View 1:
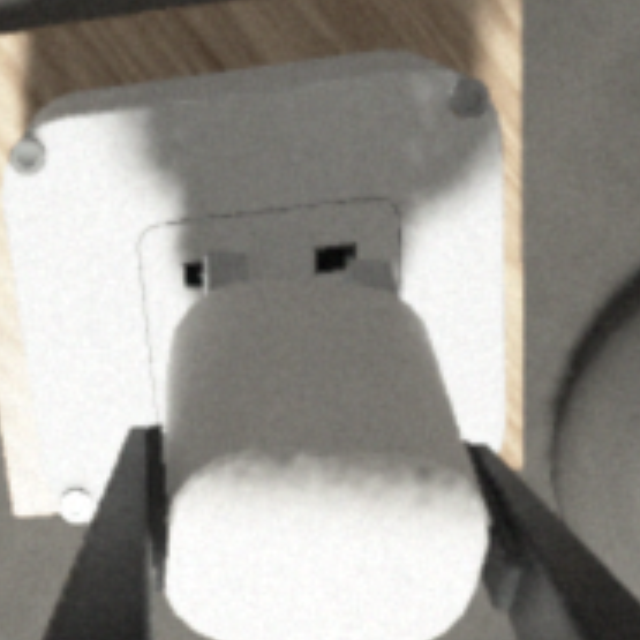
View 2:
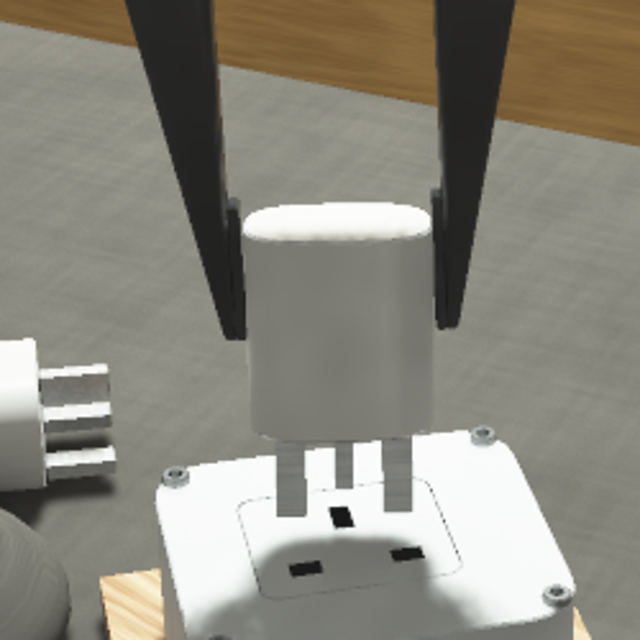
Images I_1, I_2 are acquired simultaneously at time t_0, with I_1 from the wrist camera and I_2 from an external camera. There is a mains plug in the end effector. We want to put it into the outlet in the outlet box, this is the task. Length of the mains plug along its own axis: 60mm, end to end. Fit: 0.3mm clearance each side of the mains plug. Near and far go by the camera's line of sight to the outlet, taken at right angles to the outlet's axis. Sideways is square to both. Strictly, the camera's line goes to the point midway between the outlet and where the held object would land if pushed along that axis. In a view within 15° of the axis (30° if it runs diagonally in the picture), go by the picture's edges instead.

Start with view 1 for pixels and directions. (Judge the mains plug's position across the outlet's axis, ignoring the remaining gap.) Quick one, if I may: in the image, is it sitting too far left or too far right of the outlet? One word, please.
right
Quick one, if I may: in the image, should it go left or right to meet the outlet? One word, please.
left
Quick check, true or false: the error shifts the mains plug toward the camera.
True
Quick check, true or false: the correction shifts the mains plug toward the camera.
False
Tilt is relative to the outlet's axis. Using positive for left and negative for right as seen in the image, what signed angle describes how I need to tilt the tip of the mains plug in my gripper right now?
5°
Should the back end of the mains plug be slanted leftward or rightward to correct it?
It should be slanted rightward.
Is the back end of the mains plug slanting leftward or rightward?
It slants leftward.
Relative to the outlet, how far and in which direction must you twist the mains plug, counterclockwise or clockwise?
Twist it 10° counterclockwise.
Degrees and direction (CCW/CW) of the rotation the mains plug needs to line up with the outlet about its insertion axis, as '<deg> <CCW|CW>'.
10 CCW
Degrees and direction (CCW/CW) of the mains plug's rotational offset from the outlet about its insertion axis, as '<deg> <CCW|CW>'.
10 CW
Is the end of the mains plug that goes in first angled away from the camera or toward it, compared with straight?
toward
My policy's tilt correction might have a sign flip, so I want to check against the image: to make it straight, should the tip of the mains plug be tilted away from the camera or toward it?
The tip should be tilted away from the camera.
